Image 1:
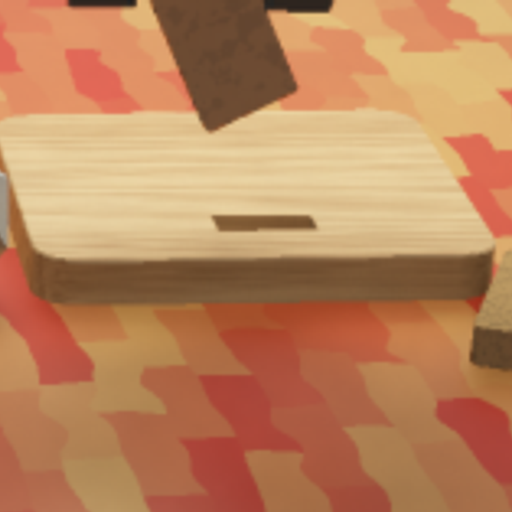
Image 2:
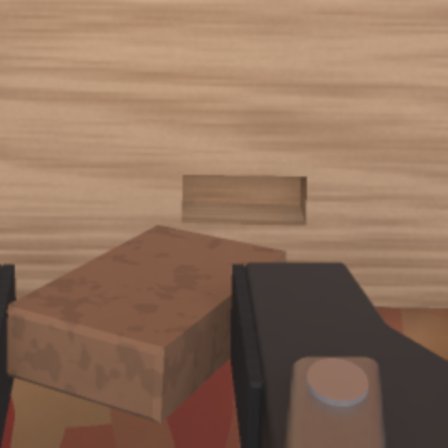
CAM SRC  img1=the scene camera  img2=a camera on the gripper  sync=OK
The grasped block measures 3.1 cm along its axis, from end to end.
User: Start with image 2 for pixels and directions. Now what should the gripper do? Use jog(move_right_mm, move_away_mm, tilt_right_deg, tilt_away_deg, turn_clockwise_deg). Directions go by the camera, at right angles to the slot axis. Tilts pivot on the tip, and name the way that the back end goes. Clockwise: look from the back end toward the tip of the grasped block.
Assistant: jog(3.8, 1.5, 24, 14, 0)
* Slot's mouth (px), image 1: (264, 222)
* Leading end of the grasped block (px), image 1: (251, 110)
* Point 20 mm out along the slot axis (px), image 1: (276, 107)
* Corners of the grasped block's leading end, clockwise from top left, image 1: (206, 127), (291, 87), (296, 92), (211, 133)
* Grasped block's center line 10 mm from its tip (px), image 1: (228, 54)
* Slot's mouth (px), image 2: (244, 200)
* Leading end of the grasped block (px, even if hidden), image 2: (220, 263)
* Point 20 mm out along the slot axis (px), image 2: (254, 276)
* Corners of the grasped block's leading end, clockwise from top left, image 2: (163, 229), (283, 253), (280, 300), (161, 273)
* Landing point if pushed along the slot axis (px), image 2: (215, 192)
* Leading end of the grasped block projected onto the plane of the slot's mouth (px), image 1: (240, 220)
